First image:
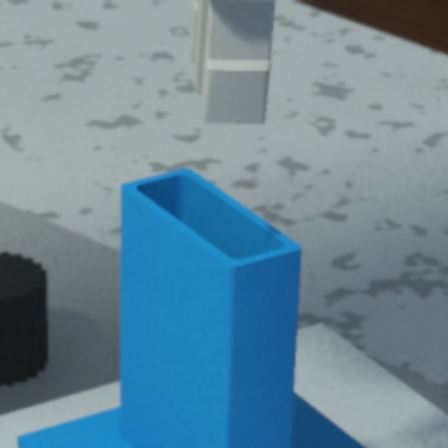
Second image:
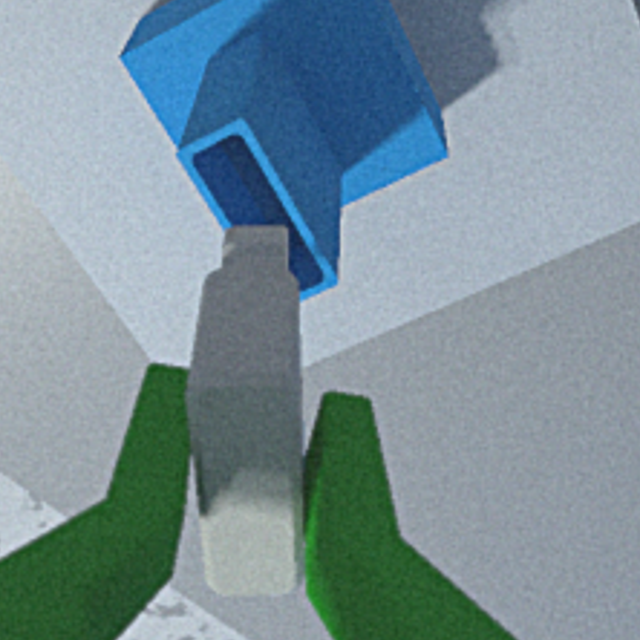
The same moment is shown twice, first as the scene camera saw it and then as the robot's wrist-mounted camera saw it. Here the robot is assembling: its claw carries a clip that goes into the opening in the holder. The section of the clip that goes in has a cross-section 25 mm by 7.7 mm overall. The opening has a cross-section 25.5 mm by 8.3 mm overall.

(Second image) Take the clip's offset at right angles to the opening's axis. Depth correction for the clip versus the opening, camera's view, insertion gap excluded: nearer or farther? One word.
nearer

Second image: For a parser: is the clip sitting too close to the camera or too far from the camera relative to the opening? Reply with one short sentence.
It is too far from the camera.

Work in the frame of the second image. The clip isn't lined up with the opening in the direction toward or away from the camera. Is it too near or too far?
Too far

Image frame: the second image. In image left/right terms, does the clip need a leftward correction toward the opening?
Yes

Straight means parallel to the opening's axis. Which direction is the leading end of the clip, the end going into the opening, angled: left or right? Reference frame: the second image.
left

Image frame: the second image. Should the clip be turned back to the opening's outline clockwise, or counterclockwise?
counterclockwise

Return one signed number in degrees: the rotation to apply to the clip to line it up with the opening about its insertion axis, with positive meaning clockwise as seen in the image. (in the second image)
-27

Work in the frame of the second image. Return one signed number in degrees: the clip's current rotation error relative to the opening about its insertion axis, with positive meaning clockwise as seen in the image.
27

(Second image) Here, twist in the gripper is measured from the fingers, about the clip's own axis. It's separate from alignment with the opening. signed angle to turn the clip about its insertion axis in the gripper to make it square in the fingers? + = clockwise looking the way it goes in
+13°

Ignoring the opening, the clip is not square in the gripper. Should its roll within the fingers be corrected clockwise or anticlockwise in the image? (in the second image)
Clockwise

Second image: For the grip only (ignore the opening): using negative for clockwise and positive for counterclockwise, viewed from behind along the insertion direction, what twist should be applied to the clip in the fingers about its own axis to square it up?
-13°
